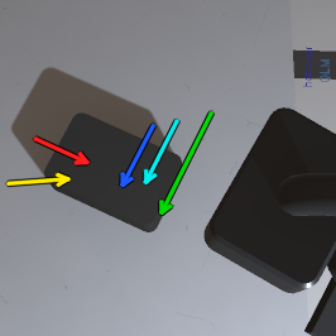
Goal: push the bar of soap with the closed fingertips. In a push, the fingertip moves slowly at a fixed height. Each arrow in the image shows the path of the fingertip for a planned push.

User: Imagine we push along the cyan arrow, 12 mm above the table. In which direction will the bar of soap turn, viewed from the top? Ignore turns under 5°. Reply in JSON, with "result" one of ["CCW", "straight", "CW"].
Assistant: {"result": "CW"}
